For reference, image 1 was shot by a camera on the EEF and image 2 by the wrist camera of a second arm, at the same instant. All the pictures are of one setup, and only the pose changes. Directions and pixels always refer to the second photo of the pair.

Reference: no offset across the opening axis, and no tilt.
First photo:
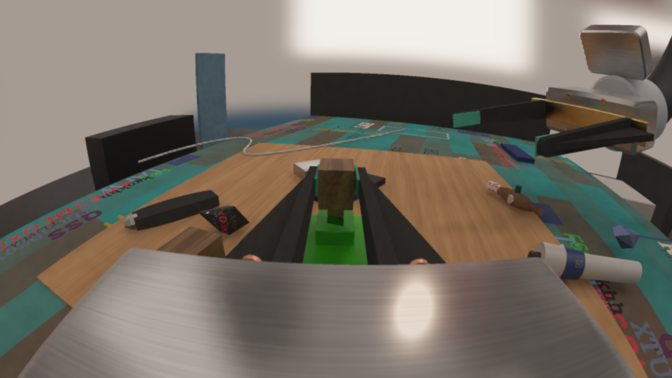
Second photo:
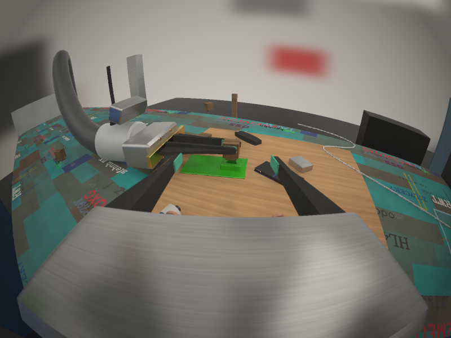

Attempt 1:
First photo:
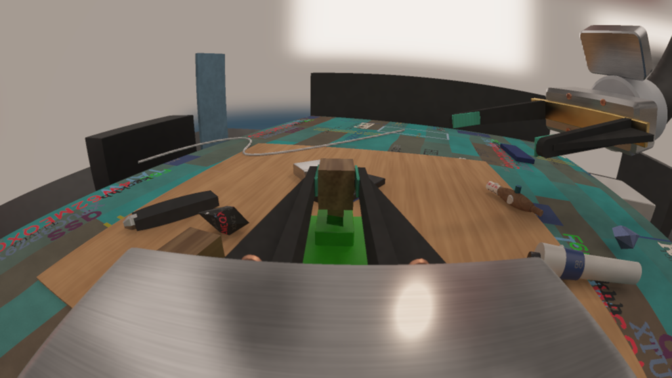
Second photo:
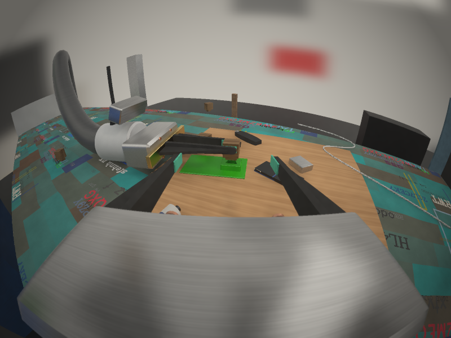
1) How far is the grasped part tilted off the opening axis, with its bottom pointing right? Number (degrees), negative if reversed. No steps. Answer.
0
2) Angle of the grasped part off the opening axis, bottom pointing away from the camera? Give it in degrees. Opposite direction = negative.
0
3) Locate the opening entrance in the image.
[231, 161]
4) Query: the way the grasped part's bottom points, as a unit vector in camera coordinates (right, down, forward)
[0.01, 0.85, 0.53]
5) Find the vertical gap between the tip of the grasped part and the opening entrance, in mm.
5.2 mm

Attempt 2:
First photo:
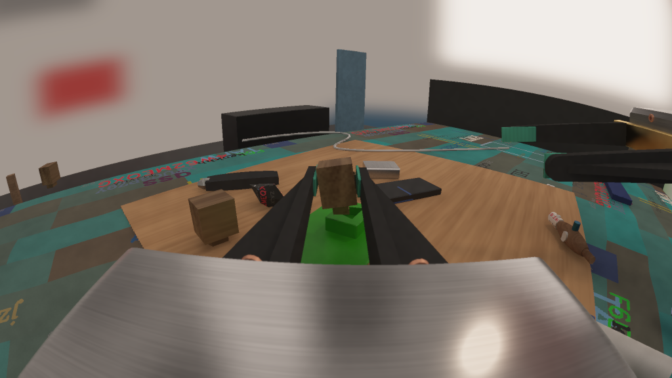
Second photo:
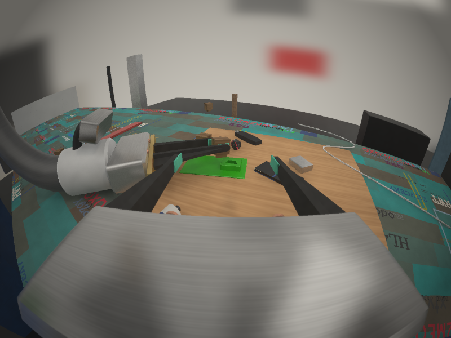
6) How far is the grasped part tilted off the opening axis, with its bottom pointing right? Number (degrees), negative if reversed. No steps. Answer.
-3
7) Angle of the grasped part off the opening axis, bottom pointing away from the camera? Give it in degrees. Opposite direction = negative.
-11
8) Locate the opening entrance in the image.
[231, 161]
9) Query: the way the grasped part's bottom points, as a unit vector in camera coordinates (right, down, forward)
[-0.04, 0.93, 0.36]
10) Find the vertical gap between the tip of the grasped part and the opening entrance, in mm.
7.6 mm

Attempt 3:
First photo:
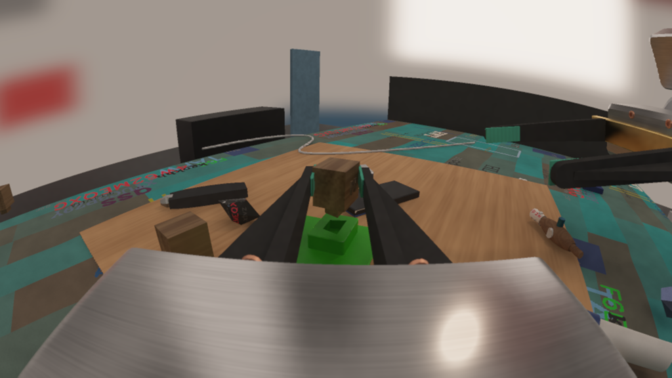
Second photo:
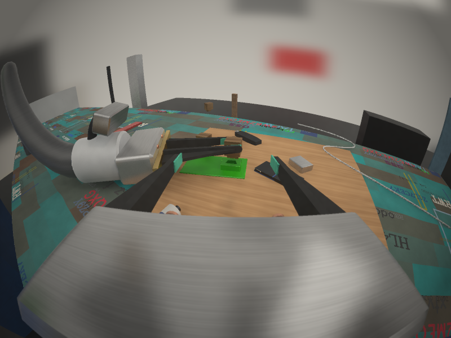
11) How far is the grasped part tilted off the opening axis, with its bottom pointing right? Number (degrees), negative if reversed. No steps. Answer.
0
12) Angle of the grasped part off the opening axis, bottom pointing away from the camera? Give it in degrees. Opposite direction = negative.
0
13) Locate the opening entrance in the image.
[231, 161]
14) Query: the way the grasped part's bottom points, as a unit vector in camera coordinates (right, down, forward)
[0.01, 0.85, 0.53]
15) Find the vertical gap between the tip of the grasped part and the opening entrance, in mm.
7.9 mm

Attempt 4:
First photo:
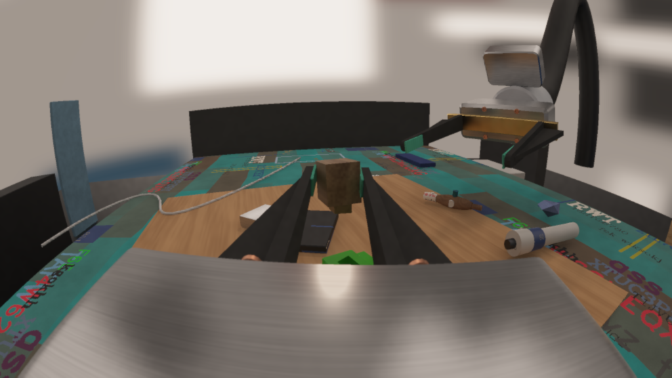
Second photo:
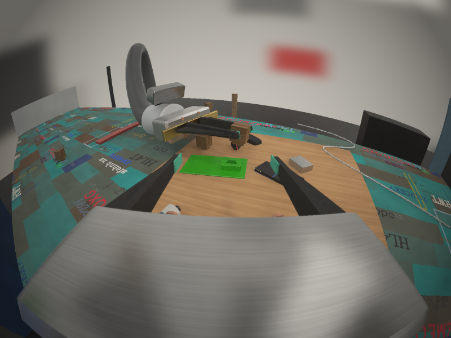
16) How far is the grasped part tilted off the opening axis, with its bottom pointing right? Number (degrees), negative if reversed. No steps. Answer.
-5
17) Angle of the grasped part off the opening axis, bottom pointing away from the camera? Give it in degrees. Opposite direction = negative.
+1
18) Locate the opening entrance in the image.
[231, 161]
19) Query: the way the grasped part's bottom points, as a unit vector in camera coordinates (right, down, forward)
[-0.08, 0.83, 0.55]
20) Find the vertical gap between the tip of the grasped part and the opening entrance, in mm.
28.3 mm
